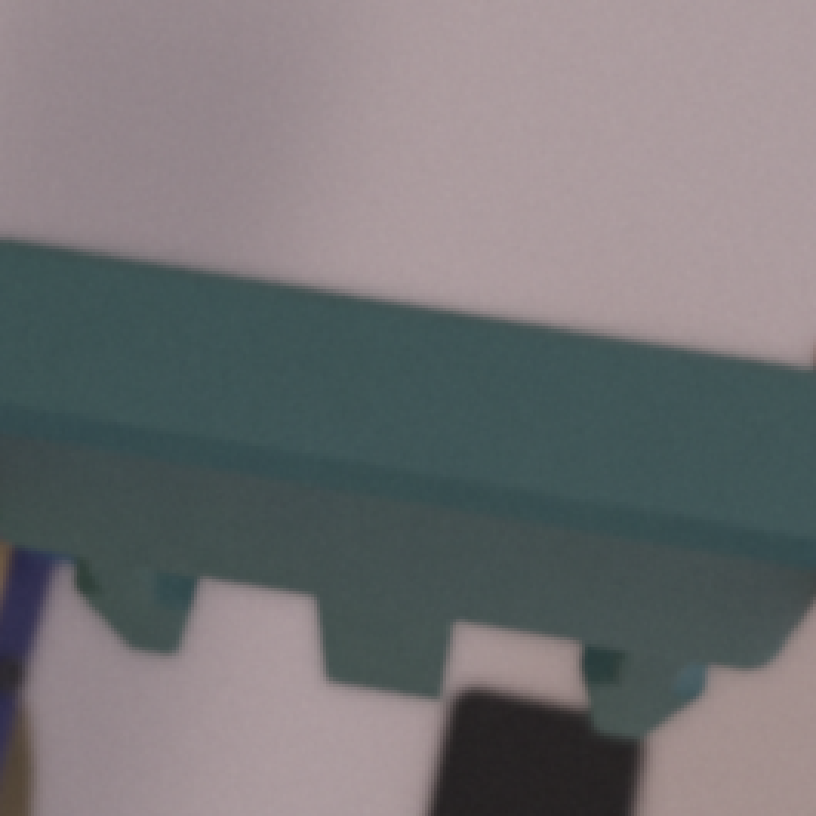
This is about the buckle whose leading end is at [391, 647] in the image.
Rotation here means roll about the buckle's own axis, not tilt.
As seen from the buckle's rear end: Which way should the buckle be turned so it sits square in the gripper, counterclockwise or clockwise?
counterclockwise
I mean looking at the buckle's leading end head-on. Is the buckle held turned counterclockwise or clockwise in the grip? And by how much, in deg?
counterclockwise, 10°
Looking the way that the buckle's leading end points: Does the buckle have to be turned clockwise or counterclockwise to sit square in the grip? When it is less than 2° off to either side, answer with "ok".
counterclockwise
